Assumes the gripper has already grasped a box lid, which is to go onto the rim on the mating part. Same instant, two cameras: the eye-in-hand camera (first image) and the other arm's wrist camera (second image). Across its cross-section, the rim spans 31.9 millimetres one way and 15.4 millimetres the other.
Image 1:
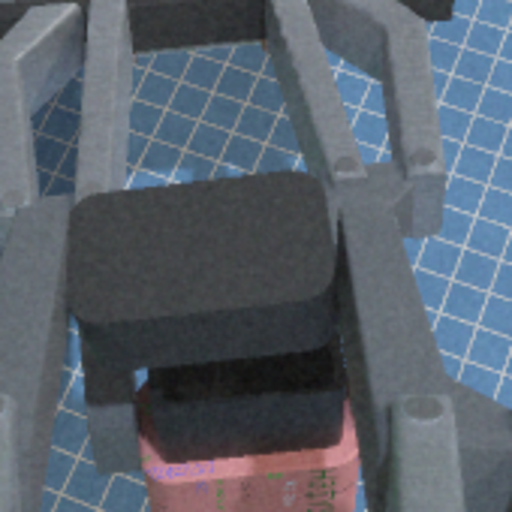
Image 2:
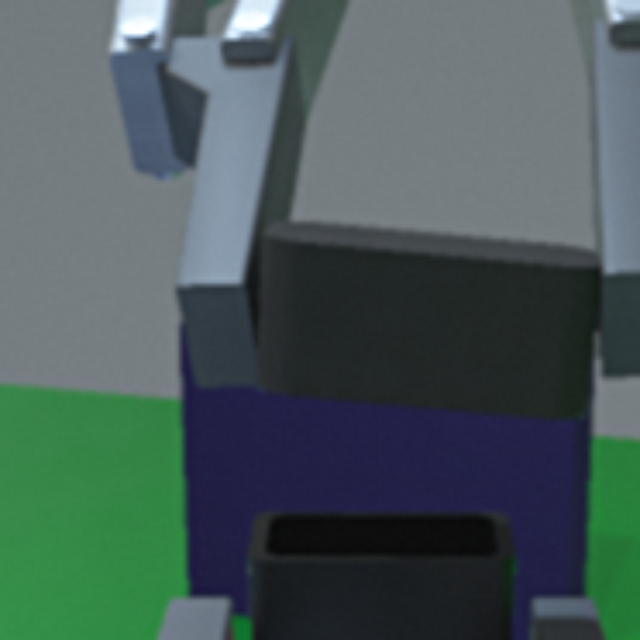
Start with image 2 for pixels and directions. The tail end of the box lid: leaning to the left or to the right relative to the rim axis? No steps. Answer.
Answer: Right
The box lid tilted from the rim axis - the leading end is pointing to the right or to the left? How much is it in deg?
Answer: Left, 5°
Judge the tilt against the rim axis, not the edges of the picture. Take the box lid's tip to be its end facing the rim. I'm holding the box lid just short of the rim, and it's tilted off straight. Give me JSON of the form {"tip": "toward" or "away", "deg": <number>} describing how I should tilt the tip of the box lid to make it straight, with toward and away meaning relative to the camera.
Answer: {"tip": "away", "deg": 5}
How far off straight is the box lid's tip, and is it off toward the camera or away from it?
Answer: 5°, toward the camera
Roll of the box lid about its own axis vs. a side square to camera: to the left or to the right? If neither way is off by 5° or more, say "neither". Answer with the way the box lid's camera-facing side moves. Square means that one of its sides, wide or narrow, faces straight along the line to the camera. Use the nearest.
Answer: neither
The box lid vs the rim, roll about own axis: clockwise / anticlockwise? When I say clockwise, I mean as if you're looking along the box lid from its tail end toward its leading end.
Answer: Clockwise
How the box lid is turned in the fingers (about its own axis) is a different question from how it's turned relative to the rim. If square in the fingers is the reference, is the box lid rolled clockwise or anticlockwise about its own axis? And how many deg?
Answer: Anticlockwise, 4°
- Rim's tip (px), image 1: (244, 358)
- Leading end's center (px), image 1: (211, 298)
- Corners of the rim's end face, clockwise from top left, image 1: (143, 328), (335, 308), (349, 389), (150, 410)
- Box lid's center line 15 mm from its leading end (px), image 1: (198, 250)
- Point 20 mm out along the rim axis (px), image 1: (241, 291)
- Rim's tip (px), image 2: (381, 534)
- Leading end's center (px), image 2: (421, 389)
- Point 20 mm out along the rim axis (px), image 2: (381, 374)
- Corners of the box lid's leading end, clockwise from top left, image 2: (269, 358), (574, 386), (591, 424), (250, 393)
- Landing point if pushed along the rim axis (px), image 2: (419, 536)
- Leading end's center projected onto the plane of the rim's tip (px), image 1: (216, 359)
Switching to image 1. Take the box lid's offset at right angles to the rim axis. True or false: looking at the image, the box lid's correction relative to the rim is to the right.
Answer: True
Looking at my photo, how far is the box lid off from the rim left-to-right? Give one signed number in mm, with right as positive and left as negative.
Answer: -4.6 mm
